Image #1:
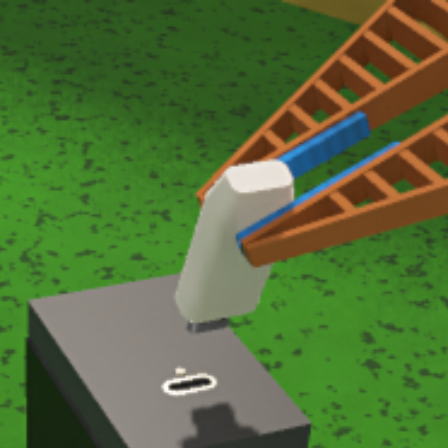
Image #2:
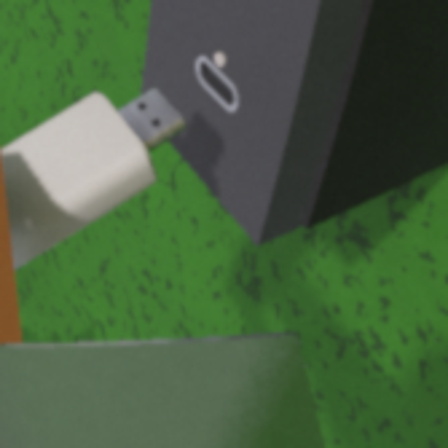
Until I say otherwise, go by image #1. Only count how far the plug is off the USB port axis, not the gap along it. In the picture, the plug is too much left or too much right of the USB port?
Too much right
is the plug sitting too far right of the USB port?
yes
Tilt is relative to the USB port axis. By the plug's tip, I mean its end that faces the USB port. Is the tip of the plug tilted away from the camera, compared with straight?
Yes
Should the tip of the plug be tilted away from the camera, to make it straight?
No
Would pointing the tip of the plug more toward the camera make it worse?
No
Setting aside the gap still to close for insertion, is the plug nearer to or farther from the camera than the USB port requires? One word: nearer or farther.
farther
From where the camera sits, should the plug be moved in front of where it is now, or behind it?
in front
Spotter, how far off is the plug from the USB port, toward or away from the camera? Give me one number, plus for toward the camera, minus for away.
-3.9 mm
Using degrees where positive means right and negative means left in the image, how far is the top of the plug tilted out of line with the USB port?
9°
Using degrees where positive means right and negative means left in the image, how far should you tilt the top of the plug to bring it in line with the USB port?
-9°
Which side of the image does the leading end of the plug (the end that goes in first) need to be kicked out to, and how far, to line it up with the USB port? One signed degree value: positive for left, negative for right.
-9°
